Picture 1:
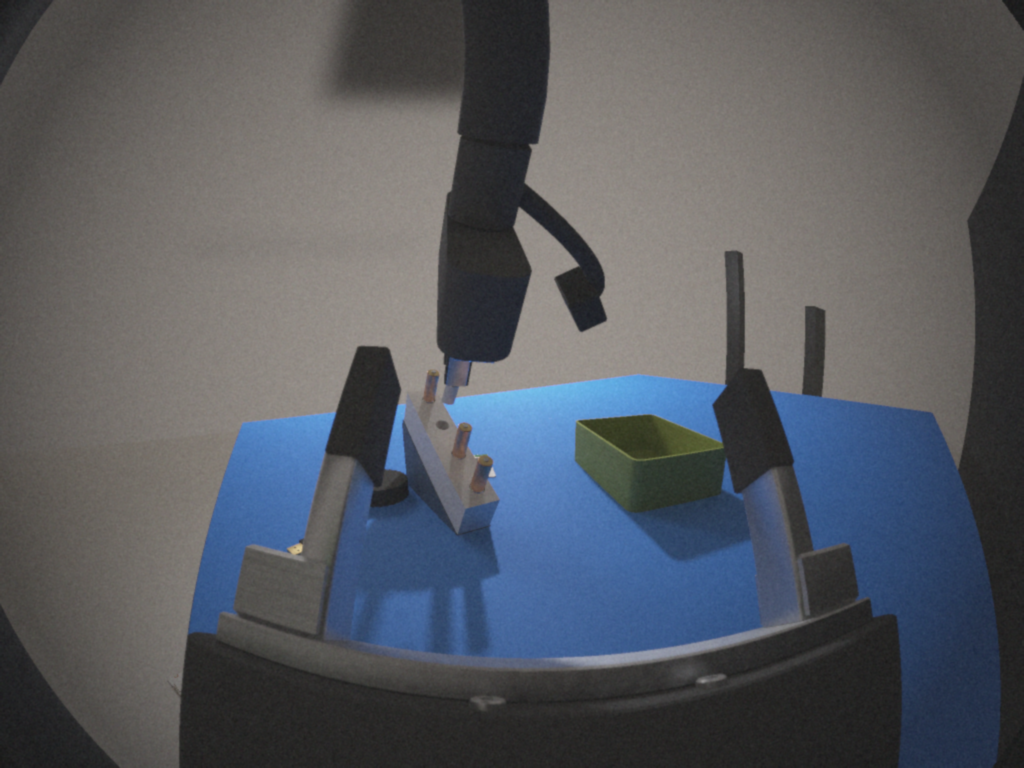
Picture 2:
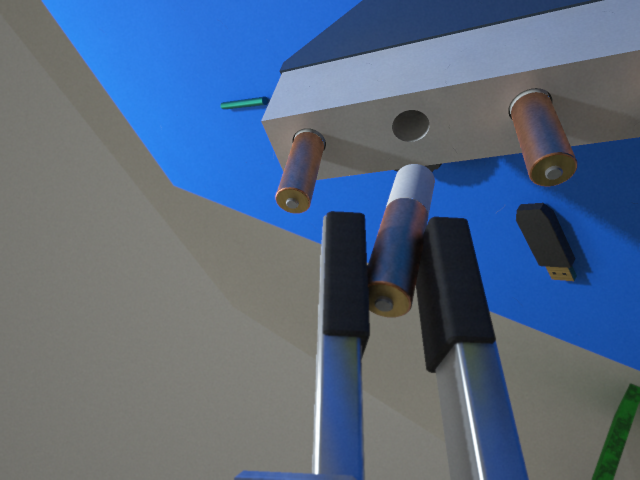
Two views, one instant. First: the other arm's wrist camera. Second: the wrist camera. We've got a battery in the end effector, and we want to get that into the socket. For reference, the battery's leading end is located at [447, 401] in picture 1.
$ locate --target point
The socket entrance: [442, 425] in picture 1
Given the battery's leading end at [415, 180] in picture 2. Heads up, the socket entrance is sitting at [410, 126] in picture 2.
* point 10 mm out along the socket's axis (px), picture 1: [444, 416]
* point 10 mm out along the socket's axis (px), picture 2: [410, 145]
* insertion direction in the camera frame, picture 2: [0.15, -0.74, 0.66]
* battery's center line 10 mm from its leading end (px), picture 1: [450, 390]

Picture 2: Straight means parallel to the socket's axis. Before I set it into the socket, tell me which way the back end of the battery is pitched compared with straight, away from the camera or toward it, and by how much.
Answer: Toward the camera by 8°

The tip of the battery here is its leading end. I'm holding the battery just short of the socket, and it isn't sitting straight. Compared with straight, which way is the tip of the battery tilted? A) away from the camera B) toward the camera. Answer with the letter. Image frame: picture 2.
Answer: A
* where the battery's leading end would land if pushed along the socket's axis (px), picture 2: [414, 126]
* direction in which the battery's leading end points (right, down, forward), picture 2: [0.30, -0.64, 0.71]

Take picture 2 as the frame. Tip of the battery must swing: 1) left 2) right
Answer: 1

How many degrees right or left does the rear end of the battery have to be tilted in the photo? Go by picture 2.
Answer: 8° right.
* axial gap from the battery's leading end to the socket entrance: 25.8 mm
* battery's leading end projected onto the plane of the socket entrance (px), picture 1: [442, 426]
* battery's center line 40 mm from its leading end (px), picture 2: [388, 286]

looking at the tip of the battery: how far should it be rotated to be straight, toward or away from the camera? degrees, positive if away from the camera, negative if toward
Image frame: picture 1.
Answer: +10°

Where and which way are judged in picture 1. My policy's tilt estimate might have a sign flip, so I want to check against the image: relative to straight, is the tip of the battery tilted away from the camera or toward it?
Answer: The tip is tilted toward the camera.
